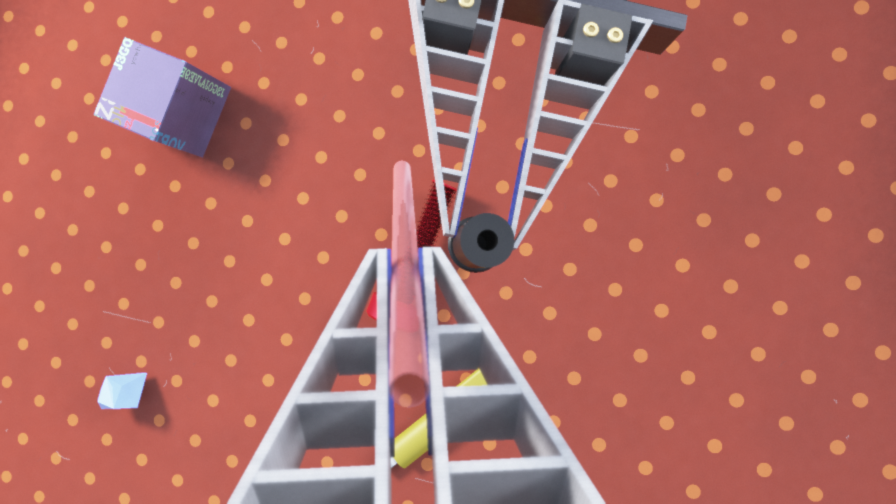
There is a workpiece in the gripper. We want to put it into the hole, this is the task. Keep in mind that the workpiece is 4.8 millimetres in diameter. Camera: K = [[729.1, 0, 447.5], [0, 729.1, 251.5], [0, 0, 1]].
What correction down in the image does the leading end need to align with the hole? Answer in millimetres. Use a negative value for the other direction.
20.1
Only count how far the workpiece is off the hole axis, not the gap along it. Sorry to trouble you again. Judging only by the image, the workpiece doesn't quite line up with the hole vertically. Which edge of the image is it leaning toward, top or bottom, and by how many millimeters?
Top, 20.1 mm
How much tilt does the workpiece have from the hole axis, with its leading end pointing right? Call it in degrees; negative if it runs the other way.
0
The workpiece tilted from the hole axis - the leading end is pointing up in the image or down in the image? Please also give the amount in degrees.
up, 20°
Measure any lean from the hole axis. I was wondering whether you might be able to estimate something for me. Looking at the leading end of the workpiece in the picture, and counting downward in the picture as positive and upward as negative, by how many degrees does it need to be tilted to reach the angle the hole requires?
+20°
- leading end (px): (402, 169)
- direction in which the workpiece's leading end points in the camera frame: [-0.07, -0.32, 0.95]
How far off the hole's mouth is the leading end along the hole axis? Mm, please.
Hard to tell when looking along the axis: roughly 0 to 21 mm. A look from the side would settle it.
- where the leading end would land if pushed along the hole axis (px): (402, 170)
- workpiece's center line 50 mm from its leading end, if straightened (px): (402, 136)
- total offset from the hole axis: 32.1 mm
